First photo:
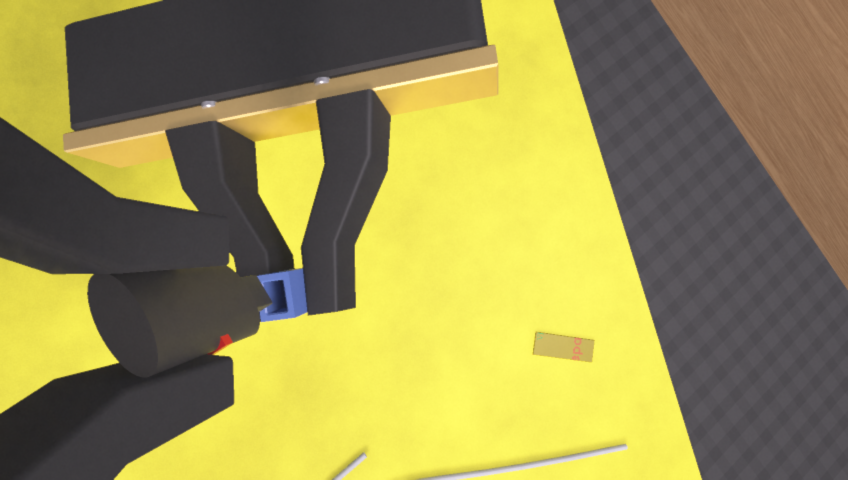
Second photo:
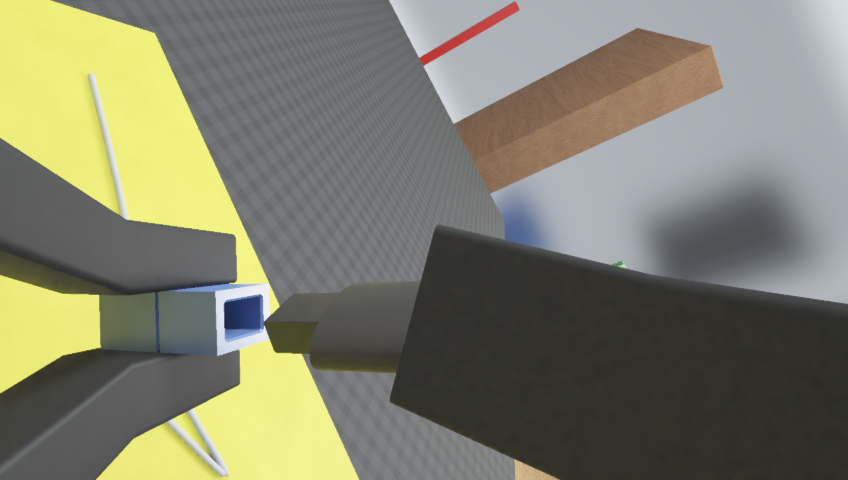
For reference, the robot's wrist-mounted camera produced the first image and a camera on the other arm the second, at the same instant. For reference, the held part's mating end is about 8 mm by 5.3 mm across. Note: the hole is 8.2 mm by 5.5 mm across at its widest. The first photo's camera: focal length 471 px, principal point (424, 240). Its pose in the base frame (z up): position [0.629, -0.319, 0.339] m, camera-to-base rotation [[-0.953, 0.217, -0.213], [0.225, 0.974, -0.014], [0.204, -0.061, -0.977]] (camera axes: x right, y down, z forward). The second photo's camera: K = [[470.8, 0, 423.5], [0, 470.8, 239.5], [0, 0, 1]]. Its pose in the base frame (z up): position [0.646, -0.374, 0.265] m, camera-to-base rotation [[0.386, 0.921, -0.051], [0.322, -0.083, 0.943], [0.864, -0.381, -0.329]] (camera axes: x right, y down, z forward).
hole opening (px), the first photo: (274, 296)
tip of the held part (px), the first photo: (256, 294)
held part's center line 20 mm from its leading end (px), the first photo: (207, 305)
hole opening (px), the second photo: (245, 316)
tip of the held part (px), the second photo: (283, 322)
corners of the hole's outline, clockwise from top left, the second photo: (225, 302), (261, 296), (262, 329), (226, 340)
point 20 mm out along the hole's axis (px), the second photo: (361, 319)
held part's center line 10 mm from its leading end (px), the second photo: (343, 322)
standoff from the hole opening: 8.4 mm
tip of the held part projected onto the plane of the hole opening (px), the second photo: (236, 321)
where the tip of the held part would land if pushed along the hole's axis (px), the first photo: (272, 290)
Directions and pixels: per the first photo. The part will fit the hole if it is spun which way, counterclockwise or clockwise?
clockwise
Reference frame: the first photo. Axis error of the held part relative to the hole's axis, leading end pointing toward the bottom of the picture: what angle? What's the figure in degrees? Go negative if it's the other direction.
1.2
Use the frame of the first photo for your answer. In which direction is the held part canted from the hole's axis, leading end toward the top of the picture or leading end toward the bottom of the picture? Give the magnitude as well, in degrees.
1.2 degrees down
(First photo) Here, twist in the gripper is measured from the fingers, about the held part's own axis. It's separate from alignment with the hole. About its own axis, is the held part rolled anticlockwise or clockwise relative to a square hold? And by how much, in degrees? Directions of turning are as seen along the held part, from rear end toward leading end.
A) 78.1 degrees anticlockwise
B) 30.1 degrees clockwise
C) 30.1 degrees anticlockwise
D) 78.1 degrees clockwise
C
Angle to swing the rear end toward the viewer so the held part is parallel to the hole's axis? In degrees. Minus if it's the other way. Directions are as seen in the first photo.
-1.5
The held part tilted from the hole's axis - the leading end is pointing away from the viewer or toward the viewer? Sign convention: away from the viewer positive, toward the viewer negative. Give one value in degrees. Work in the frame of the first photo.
1.5
